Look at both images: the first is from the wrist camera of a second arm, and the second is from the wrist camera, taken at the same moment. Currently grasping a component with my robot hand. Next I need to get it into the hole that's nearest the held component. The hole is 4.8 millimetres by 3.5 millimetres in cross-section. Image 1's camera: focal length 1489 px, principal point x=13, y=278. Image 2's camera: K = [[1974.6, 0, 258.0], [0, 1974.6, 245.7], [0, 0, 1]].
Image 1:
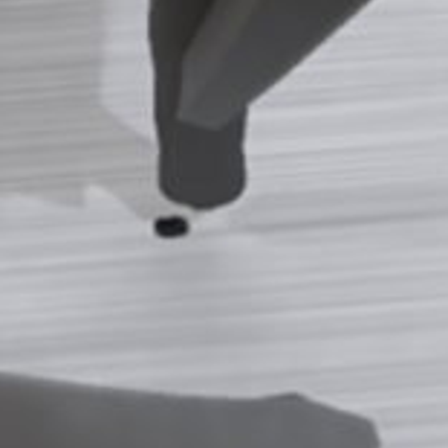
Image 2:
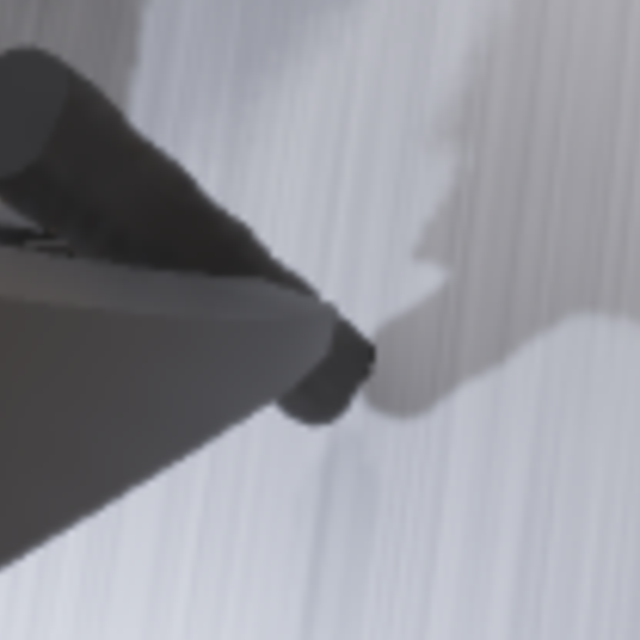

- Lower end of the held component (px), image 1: x=202, y=202
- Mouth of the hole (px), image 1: x=171, y=226
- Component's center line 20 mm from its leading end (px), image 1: x=200, y=108
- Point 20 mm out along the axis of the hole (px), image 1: x=180, y=127
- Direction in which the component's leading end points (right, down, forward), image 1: [0.12, 0.53, 0.84]
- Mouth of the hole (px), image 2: x=357, y=360
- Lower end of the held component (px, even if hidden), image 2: x=341, y=388
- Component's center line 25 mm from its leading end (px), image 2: x=247, y=309
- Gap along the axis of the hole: 5 mm
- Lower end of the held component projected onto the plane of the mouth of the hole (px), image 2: x=354, y=396
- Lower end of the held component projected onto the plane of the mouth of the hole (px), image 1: x=200, y=223
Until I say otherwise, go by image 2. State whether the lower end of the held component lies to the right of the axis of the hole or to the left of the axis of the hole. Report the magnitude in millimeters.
0 mm
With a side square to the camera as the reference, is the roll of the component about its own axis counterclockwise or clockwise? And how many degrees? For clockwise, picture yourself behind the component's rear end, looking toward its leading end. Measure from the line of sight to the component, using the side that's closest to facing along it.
Hard to tell from this view: probably between 1 degree clockwise and 38 degrees counterclockwise. A closer look or another angle would help.
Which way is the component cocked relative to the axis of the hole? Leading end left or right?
Right
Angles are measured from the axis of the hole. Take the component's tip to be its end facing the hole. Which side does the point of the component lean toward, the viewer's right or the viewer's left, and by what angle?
The viewer's right, 3°
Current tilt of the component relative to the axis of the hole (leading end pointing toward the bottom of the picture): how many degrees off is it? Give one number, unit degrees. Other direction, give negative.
6
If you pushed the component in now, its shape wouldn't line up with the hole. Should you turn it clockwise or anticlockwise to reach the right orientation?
Turn it anticlockwise.
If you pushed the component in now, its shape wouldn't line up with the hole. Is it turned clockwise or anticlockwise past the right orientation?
It's turned clockwise past it.
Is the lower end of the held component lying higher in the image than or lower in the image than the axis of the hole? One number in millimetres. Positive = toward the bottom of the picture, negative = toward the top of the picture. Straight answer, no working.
4
